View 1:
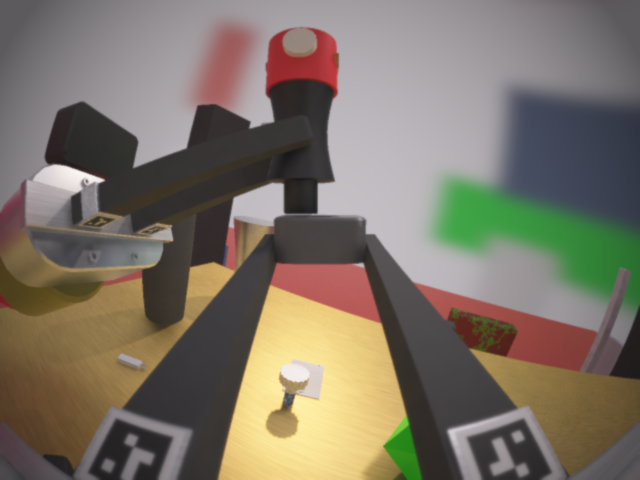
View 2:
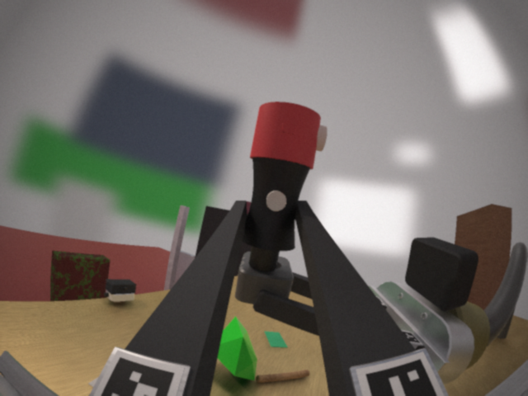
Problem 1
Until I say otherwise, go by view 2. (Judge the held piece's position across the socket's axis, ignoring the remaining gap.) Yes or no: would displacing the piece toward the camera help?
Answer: No

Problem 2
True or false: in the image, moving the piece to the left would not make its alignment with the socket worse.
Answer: False

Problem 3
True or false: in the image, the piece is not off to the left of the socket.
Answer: False

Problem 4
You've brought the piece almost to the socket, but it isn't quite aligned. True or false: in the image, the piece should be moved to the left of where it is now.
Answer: False
